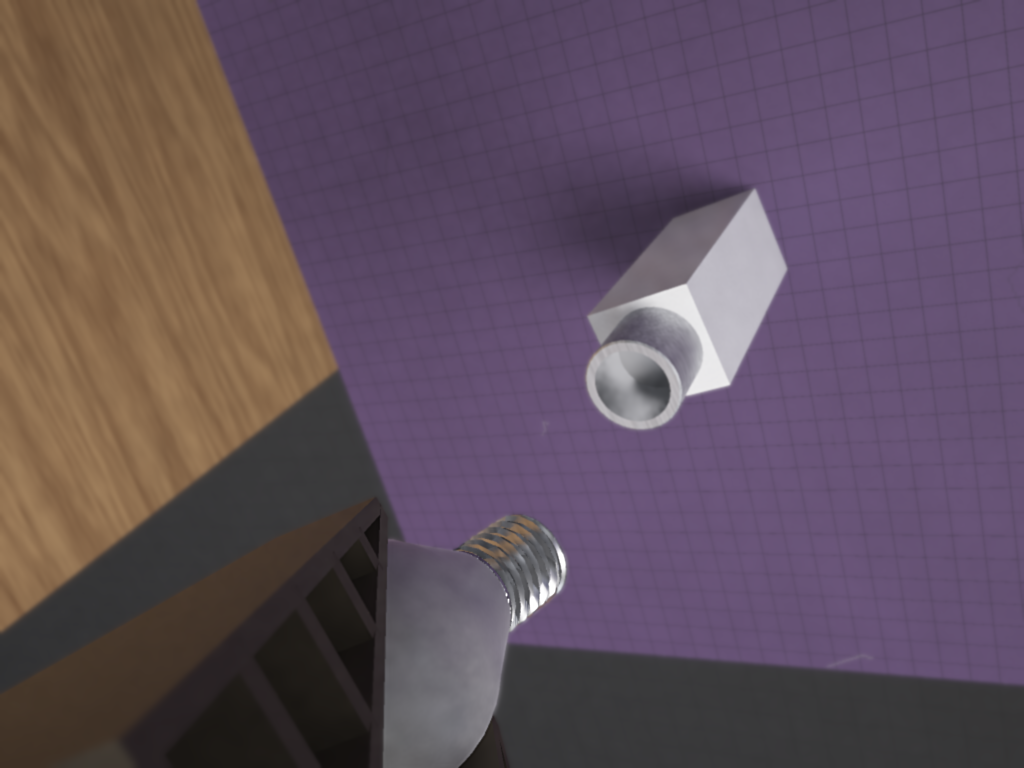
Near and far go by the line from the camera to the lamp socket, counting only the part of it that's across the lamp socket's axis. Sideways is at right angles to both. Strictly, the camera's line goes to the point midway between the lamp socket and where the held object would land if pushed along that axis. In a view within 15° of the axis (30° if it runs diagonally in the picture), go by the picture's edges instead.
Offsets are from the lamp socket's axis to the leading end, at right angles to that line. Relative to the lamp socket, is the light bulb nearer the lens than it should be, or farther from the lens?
Farther
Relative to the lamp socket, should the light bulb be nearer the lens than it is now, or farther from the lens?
Nearer
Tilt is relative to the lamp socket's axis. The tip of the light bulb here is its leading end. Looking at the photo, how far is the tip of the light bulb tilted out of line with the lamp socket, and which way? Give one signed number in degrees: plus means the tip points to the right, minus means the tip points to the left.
15°
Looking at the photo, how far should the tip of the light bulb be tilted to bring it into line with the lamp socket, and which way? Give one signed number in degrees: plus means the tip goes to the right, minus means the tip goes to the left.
-15°
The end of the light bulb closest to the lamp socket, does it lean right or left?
It leans right.
